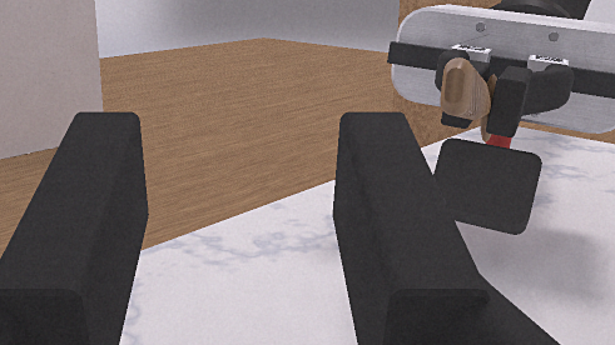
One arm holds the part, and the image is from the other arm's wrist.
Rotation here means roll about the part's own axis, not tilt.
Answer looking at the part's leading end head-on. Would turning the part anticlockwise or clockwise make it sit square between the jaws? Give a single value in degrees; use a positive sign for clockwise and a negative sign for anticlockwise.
6
